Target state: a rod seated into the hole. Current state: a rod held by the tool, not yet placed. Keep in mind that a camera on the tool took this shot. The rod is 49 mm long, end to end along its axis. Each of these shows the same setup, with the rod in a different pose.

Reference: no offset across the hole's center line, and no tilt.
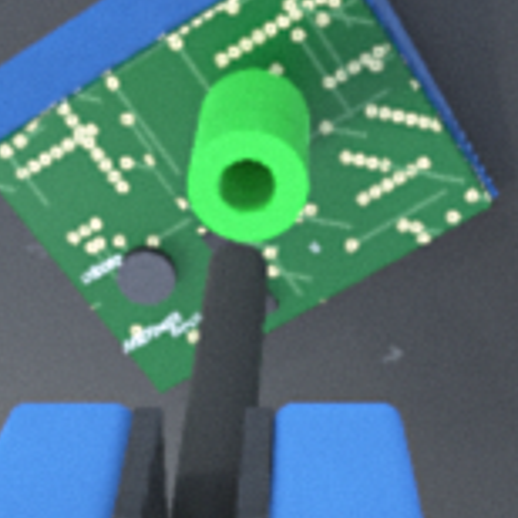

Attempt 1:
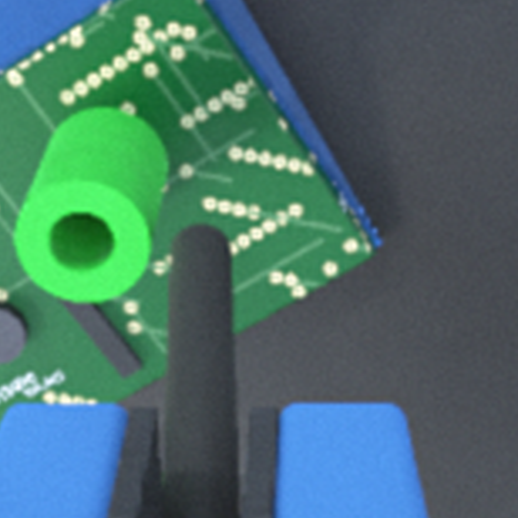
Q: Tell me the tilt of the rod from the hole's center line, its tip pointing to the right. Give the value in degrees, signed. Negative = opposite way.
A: -5

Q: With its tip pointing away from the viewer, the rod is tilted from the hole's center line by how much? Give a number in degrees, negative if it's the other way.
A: -2

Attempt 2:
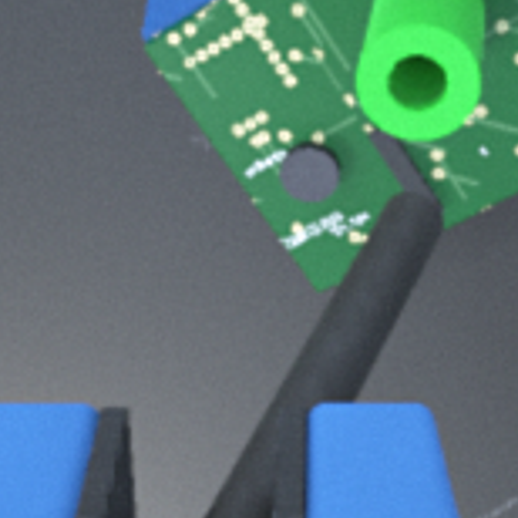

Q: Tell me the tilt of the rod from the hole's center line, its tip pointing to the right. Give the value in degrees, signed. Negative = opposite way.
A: 12

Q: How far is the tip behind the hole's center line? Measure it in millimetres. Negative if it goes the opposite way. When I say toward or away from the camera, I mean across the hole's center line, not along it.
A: 2.4

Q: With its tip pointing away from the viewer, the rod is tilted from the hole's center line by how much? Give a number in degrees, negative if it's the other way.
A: -8

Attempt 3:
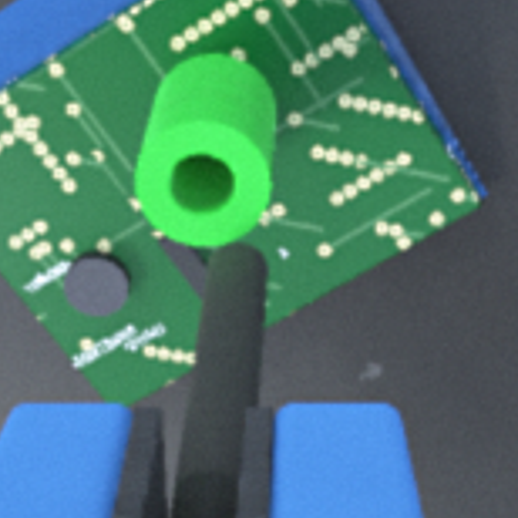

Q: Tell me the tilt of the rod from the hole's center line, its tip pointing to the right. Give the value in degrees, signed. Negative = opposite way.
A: 0

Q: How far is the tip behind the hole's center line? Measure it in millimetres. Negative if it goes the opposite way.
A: 5.7

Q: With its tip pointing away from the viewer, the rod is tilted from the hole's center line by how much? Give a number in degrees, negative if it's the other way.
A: 0

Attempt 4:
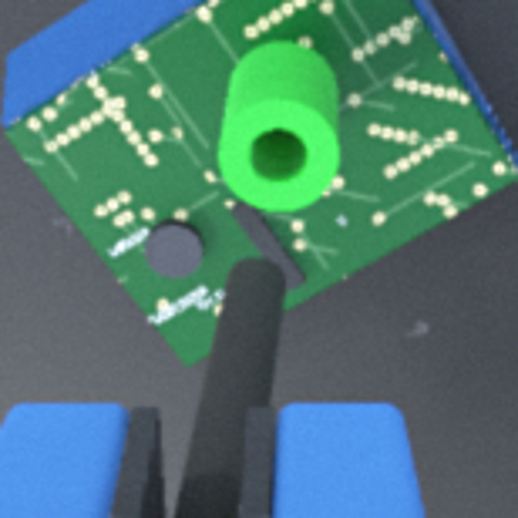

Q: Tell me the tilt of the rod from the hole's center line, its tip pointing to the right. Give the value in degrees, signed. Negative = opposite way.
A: 2

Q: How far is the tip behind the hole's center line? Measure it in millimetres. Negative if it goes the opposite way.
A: 3.4

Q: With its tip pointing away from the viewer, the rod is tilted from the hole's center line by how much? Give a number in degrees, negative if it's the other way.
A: 2

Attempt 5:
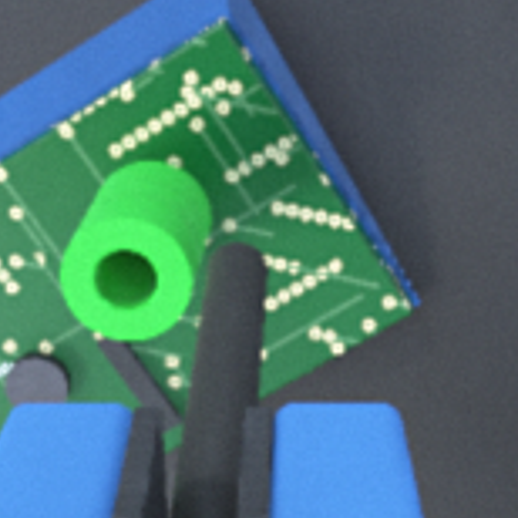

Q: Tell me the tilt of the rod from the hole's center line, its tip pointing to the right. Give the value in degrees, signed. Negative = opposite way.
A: -4

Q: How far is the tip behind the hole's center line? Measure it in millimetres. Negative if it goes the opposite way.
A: -4.6

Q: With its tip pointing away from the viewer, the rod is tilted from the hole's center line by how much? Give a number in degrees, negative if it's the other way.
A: -5

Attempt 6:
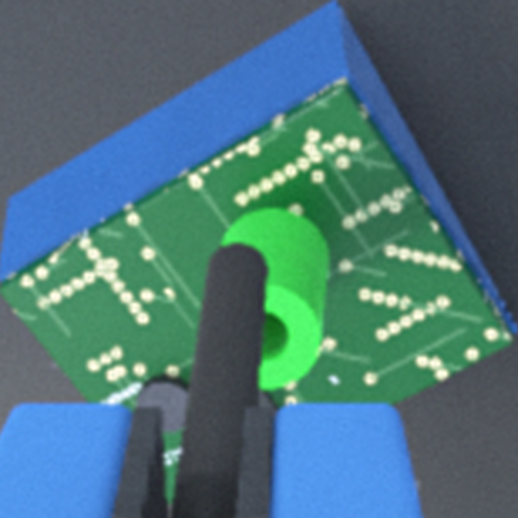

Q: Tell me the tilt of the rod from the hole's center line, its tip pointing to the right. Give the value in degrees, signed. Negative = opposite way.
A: -3

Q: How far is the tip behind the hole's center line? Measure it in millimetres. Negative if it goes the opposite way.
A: -11.0

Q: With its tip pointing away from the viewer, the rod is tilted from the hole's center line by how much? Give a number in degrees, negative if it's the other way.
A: 1

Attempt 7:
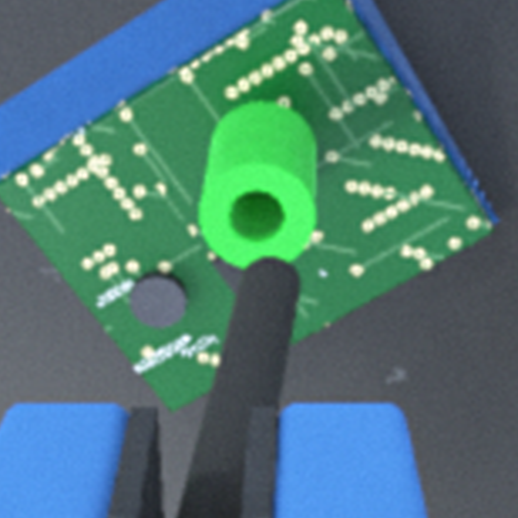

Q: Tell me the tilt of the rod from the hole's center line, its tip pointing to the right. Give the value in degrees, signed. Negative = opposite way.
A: 4

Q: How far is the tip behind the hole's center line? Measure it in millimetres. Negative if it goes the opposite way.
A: -3.4

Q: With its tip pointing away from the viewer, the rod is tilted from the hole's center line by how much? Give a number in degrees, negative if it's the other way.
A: 2
